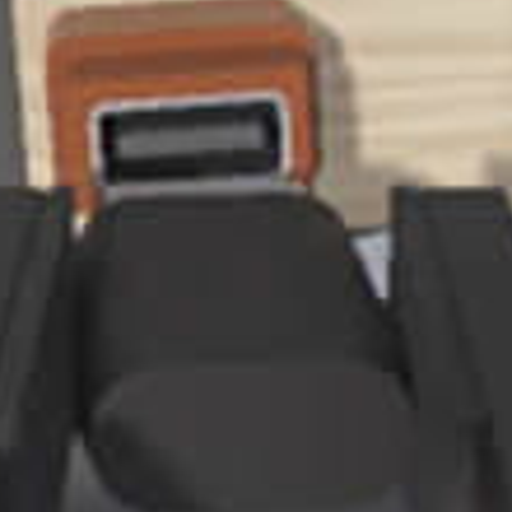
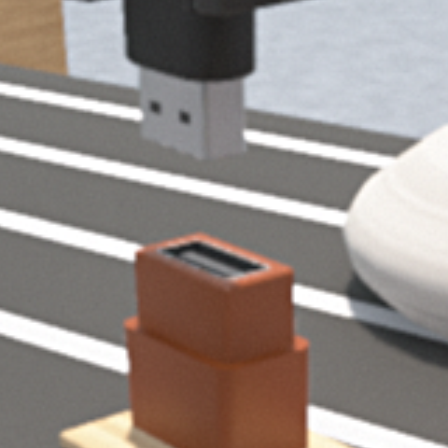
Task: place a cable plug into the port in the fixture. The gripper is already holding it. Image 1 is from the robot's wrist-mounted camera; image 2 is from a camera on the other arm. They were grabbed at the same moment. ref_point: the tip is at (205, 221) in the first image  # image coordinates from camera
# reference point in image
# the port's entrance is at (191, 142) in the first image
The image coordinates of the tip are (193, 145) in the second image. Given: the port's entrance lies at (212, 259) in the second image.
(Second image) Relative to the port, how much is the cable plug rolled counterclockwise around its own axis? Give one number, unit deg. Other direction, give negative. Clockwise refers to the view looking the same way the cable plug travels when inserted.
-3.3
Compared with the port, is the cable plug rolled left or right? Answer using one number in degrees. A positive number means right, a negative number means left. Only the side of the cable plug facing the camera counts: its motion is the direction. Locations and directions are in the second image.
-3.3
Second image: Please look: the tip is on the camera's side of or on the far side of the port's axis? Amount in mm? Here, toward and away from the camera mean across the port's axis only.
Camera's side, 2 mm
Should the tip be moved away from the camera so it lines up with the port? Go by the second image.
Yes
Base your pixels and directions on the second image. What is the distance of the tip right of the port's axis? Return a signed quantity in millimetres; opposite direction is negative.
-2
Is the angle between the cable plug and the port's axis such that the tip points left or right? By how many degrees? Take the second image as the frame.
0.0°
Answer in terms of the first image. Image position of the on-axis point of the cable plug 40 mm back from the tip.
(246, 407)
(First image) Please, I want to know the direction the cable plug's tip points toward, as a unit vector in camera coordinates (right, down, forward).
[-0.08, -0.27, 0.96]
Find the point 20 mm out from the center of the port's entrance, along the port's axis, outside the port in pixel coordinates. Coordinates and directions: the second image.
(207, 110)
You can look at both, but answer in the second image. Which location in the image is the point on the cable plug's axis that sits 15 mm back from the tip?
(188, 24)
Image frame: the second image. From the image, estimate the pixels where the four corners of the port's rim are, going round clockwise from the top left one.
(156, 250), (197, 240), (270, 268), (228, 279)
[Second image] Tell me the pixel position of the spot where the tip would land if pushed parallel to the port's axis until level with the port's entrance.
(197, 263)
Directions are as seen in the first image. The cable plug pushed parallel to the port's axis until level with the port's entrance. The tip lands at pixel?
(194, 170)
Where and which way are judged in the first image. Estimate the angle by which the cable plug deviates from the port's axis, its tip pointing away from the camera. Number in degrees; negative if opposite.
0.0
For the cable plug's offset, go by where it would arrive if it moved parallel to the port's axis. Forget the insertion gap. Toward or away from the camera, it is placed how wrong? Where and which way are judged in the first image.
Too far away from the camera
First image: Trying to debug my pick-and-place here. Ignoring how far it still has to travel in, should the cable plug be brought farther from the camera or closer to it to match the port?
Closer
